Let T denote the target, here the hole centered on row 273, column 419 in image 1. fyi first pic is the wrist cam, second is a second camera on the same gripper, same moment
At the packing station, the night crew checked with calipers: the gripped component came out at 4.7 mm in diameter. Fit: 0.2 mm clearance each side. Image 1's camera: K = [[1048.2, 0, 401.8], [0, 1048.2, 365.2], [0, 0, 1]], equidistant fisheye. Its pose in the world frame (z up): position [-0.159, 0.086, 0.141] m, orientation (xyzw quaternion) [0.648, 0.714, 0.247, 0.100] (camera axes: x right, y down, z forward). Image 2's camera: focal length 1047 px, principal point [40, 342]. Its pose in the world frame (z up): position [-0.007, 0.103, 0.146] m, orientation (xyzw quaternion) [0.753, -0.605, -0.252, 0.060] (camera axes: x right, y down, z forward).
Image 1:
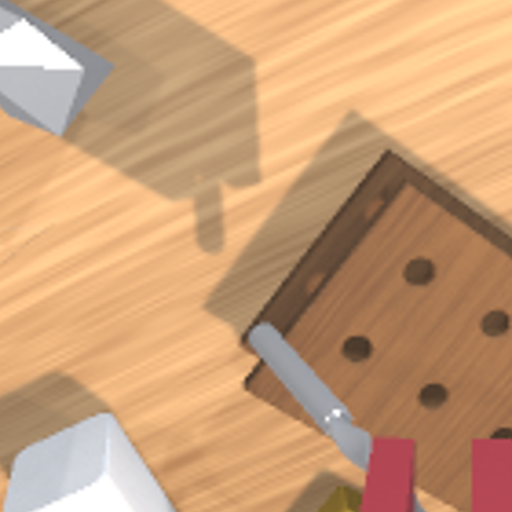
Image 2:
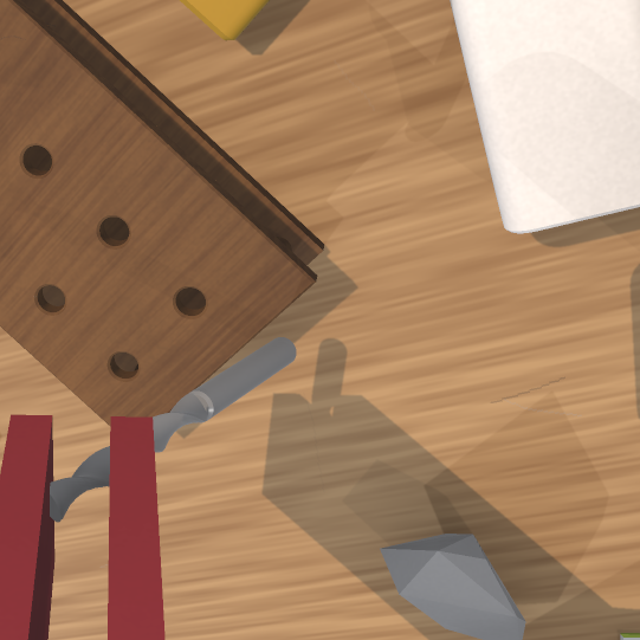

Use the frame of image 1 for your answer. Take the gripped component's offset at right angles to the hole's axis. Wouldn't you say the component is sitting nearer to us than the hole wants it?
No
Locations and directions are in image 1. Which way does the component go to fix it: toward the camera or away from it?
Toward the camera, 2 mm.
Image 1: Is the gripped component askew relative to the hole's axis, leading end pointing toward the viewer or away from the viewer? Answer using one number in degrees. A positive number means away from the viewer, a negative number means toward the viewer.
-8
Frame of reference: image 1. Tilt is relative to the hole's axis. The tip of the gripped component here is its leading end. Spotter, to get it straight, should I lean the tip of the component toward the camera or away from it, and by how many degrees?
Away from the camera, 8°
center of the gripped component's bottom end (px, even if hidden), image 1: [261, 334]
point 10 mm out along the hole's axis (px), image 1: [431, 298]
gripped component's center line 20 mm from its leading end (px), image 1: [312, 394]
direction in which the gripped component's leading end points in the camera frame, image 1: [-0.49, -0.47, 0.73]
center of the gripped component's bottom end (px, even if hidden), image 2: [284, 350]
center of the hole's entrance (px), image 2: [123, 366]
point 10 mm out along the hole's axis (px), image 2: [109, 391]
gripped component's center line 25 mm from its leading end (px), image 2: [210, 398]
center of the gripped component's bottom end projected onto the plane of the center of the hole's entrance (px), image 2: [285, 345]
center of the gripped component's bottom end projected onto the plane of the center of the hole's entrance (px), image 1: [260, 329]
